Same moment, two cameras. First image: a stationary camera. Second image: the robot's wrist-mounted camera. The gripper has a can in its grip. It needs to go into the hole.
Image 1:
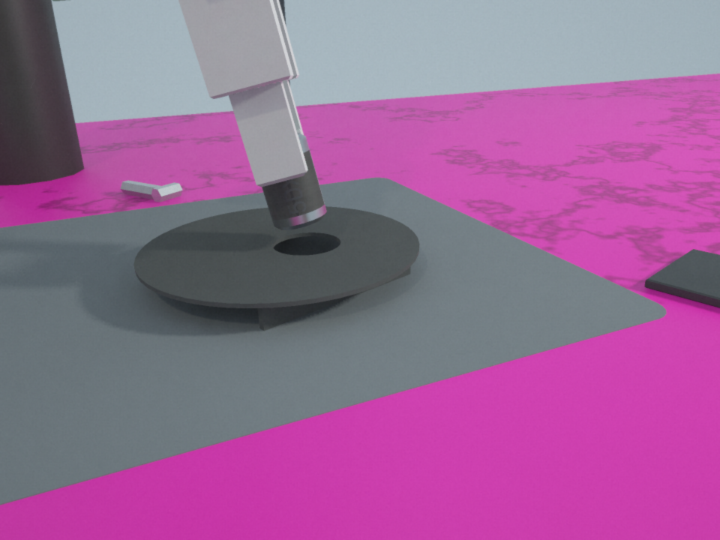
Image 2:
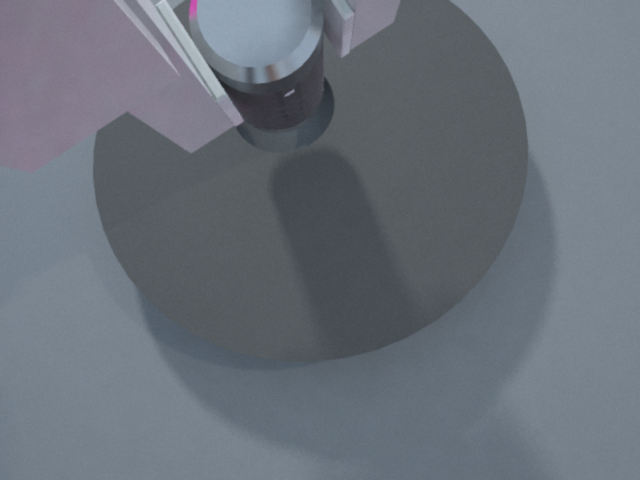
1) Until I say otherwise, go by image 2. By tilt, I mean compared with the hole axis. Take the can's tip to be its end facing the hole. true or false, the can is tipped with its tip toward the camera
false

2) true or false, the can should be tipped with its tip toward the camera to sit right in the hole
true

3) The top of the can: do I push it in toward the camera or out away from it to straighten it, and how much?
Out away from the camera, 13 degrees

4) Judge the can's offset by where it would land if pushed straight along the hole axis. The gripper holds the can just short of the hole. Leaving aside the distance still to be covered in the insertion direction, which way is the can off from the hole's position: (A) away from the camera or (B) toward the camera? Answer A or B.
B

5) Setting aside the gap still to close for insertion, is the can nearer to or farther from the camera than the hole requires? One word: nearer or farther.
nearer

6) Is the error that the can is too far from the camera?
No
